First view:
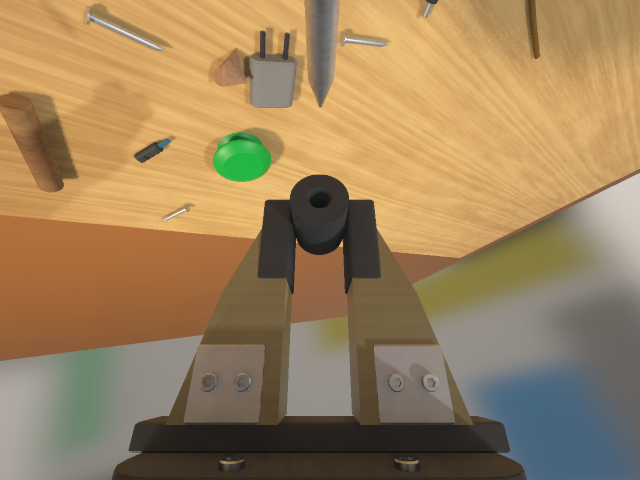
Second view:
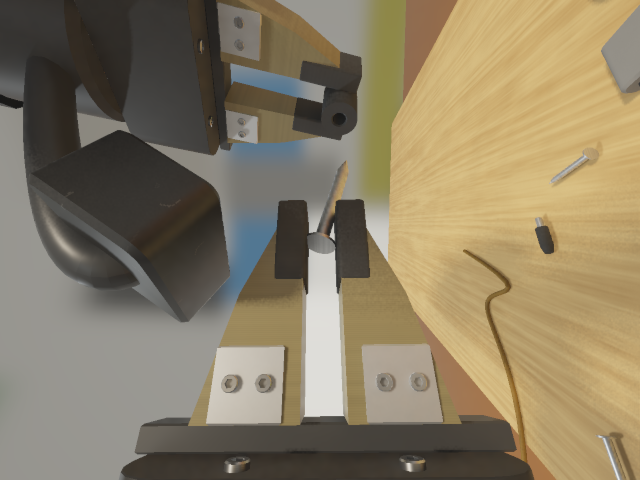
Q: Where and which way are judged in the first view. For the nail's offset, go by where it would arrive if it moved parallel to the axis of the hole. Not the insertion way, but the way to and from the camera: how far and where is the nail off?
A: 4.0 mm too far from the camera
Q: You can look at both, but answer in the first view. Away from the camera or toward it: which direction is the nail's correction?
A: Toward the camera.
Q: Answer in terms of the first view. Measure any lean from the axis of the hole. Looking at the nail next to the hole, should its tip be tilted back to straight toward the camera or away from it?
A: Its tip should be tilted back toward the camera.
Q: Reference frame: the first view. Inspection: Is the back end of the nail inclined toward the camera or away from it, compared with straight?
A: The back end is inclined 11° toward the camera.
